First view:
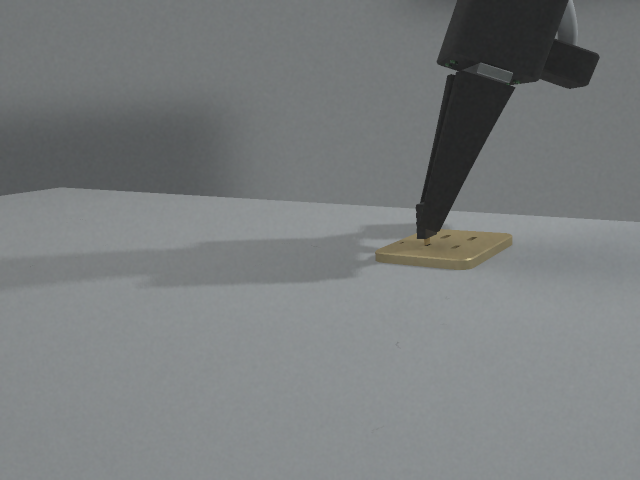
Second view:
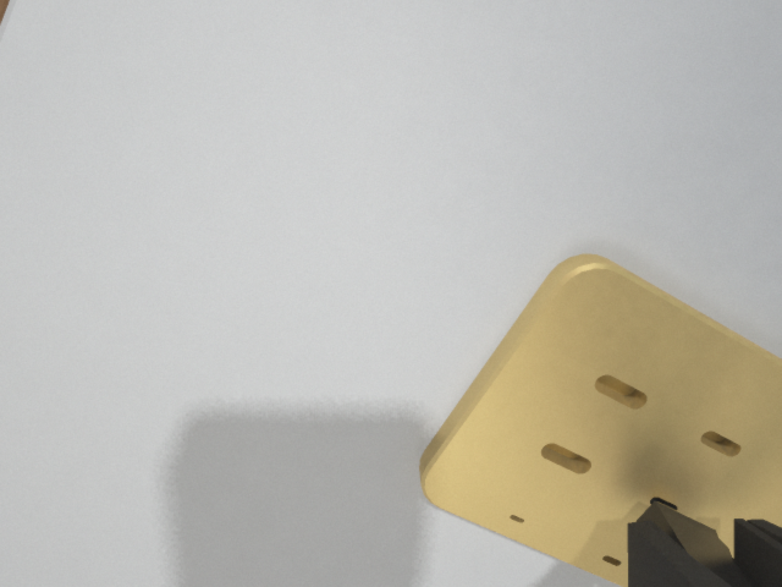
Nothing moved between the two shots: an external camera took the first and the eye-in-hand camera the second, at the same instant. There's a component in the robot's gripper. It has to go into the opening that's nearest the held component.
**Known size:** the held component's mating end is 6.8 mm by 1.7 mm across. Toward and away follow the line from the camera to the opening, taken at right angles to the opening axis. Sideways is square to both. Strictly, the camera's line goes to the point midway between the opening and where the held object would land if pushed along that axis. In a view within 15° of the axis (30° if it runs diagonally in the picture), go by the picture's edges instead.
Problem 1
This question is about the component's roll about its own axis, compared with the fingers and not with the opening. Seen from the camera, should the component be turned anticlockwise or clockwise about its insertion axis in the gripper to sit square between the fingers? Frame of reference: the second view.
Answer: Anticlockwise

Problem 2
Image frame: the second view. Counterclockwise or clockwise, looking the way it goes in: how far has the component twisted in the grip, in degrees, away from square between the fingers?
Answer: clockwise, 30 degrees
